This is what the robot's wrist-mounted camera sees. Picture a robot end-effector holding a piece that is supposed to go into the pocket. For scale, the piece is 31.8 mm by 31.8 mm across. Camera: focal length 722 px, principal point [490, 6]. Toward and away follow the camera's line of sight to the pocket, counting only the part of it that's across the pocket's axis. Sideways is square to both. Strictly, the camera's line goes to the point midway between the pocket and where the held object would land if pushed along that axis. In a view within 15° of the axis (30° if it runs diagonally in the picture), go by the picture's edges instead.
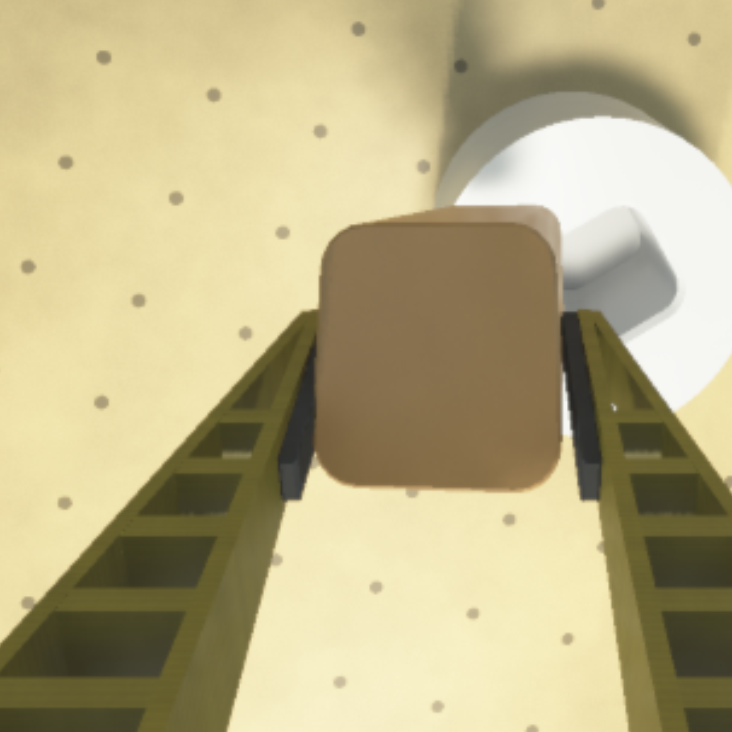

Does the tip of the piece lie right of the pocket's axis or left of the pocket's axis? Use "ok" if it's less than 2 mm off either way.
left
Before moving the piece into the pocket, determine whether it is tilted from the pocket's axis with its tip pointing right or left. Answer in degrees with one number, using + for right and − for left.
3
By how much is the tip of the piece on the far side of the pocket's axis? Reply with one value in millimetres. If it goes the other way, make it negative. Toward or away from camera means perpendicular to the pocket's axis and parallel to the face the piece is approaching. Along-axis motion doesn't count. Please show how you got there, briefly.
Tip at [496, 272], pocket at [610, 279]
Gap along the axis ≈ 49.5 mm
Pushed straight in, it lands at [480, 204]
Its miss has a component of 123.1 px toward the camera
Scale that way ≈ 3.06 px/mm
Offset = 123.1 / 3.06 = 40.2 mm
Final answer: -40.2
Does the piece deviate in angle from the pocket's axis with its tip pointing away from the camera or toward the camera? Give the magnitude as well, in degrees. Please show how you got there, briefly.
Tip at [496, 272]
50 mm back along its center line: [470, 306]
If it were straight, that would be at [526, 396]
The difference has a component of 95.6 px toward the camera
At about 5.45 px/mm, that's 95.6 / 5.45 = 17.5 mm
Its tail end leans asin(17.5 / 50) = 20° that way, so its tip points away from the camera
Final answer: away, 20°
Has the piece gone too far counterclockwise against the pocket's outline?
No
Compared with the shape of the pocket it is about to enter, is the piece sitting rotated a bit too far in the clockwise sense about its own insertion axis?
Yes
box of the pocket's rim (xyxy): [527, 197, 690, 360]
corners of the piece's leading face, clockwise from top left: [434, 207], [558, 206], [562, 342], [433, 340]
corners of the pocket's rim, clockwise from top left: [527, 259], [634, 197], [690, 298], [586, 360]
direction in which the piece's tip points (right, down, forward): [0.10, 0.24, 0.97]
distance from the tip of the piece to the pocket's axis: 48.9 mm
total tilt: 21°
